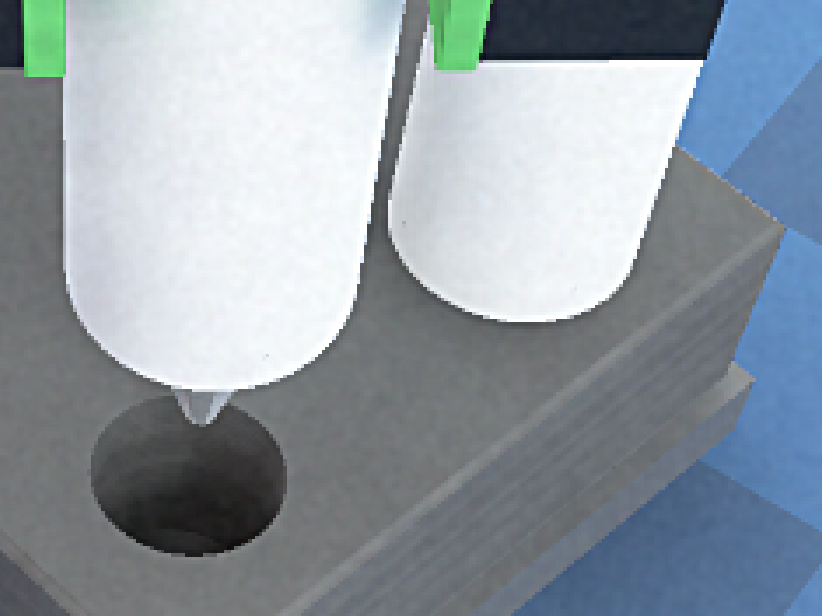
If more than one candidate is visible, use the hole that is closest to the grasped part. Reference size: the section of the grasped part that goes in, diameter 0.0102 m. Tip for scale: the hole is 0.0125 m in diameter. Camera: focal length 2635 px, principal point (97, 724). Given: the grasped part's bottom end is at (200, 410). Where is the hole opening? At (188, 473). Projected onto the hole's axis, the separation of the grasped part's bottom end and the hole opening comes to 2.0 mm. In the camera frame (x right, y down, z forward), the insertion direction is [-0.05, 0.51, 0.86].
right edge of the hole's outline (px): (287, 487)
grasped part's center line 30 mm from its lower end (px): (223, 114)
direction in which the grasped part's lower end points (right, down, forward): [0.00, 0.41, 0.91]
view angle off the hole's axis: 36 degrees
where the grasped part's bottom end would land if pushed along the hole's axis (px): (197, 430)
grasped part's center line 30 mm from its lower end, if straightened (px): (249, 67)
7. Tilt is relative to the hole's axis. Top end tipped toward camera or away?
toward
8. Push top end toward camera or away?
away
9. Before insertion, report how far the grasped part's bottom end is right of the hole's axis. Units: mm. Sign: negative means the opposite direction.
0
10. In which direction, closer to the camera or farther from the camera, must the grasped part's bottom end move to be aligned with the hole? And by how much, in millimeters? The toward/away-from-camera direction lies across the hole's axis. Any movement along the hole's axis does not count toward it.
closer, 3 mm
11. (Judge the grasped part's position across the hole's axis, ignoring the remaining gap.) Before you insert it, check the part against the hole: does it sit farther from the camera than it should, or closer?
Farther
